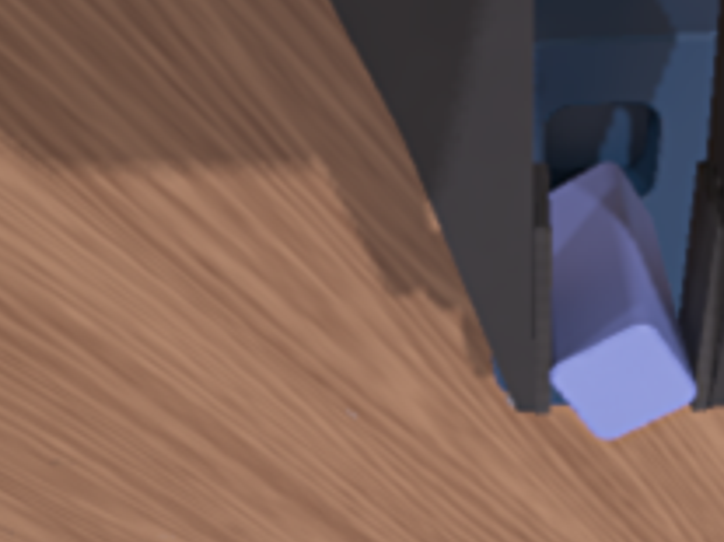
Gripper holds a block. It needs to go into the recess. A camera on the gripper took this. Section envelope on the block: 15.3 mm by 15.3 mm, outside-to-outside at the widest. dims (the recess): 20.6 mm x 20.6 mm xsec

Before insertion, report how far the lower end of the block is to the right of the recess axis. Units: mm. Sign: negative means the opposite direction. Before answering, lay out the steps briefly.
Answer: Tip at [595, 214], recess at [601, 158]
Gap along the axis ≈ 15.9 mm
Pushed straight in, it lands at [584, 160]
Its miss has a component of 17.1 px to the left
Scale that way ≈ 5.69 px/mm
Offset = 17.1 / 5.69 = 3.0 mm
Answer: -3.0
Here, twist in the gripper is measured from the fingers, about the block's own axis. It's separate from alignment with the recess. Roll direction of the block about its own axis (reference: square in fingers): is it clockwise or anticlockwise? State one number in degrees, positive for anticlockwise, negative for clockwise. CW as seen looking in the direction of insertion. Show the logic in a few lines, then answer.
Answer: Across its tip, its midline runs from [558, 235] to [632, 193]
Square in the fingers, that would run from [552, 215] to [637, 213]
So it's rolled about 32° anticlockwise
Answer: 32
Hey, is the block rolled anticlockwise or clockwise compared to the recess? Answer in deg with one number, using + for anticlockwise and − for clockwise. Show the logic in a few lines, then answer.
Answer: Across its tip, its midline runs from [558, 235] to [632, 193]
Matched to the recess, that would run from [552, 215] to [637, 213]
So it's rolled about 32° anticlockwise
Answer: 32
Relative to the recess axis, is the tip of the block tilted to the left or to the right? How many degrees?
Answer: Right, 1°
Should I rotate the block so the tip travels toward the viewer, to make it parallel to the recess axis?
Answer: Yes
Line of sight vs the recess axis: 34°
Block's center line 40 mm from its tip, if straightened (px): [630, 389]
